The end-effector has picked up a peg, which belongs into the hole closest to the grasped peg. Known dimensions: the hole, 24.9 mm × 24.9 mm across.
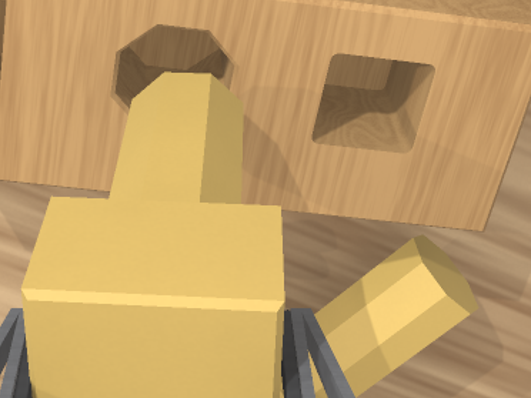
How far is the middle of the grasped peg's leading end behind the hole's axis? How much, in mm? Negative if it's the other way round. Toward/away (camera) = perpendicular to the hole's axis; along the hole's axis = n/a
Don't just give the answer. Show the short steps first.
Leading end at (187, 121), hole at (174, 81)
Gap along the axis ≈ 10.3 mm
Pushed straight in, it lands at (186, 95)
Its miss has a component of 14.1 px away from the viewer
Scale that way ≈ 3.95 px/mm
Offset = 14.1 / 3.95 = 3.6 mm
Answer: 3.6
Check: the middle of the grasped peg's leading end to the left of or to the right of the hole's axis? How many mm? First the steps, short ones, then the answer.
Leading end at (187, 121), hole at (174, 81)
Gap along the axis ≈ 10.3 mm
Pushed straight in, it lands at (186, 95)
Its miss has a component of 11.7 px to the right
Scale that way ≈ 4.59 px/mm
Offset = 11.7 / 4.59 = 2.5 mm
Answer: right, 2.5 mm
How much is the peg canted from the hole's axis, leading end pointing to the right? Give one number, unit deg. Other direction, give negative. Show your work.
Leading end at (187, 121)
50 mm back along its center line: (166, 293)
If it were straight, that would be at (195, 294)
The difference has a component of 29.1 px to the left
At about 6.3 px/mm, that's 29.1 / 6.3 = 4.6 mm
Its rear end leans asin(4.6 / 50) = 5° that way, so its leading end points to the right
Answer: 5
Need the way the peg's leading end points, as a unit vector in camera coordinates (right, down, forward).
[0.06, -0.41, 0.91]
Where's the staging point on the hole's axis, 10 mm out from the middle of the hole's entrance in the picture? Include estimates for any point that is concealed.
(175, 106)
